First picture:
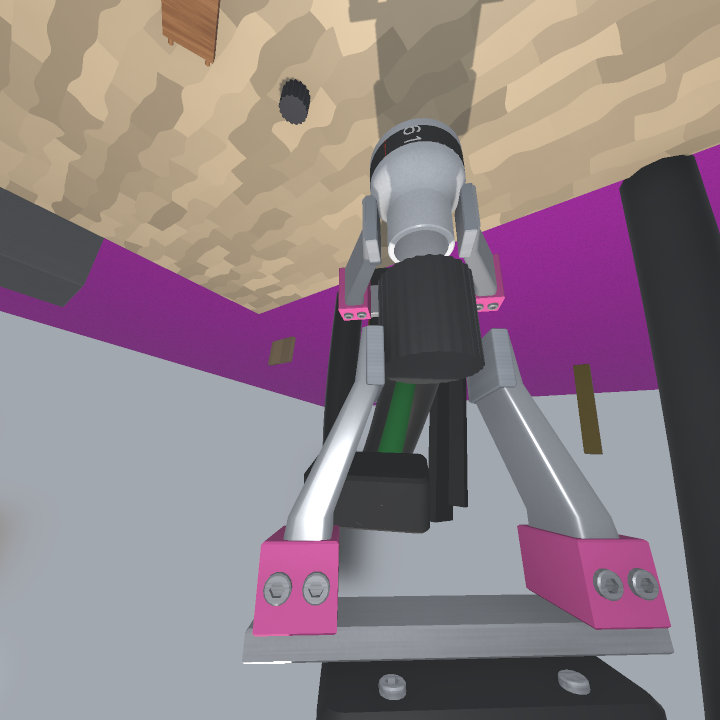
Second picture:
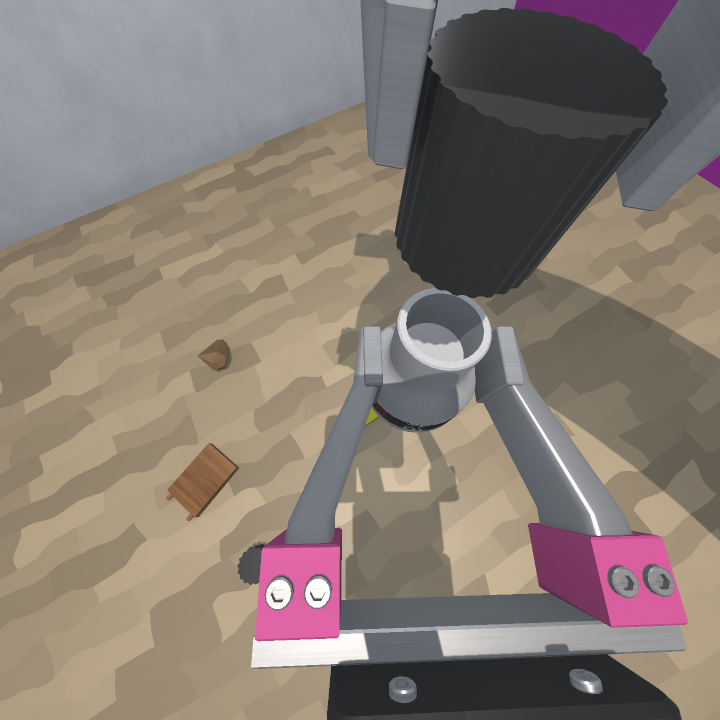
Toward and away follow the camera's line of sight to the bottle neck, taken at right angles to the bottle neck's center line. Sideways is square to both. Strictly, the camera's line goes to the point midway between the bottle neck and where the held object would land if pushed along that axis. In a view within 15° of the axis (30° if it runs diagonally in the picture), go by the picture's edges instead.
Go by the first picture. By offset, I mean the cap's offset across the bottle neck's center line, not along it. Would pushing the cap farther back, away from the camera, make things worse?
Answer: No
